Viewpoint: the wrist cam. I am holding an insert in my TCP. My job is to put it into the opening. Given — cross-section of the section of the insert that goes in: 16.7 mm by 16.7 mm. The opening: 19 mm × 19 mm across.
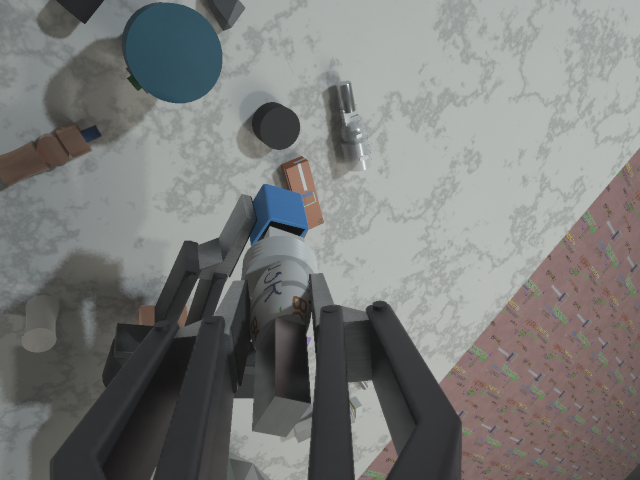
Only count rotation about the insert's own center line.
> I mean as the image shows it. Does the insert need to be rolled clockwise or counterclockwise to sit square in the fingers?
counterclockwise
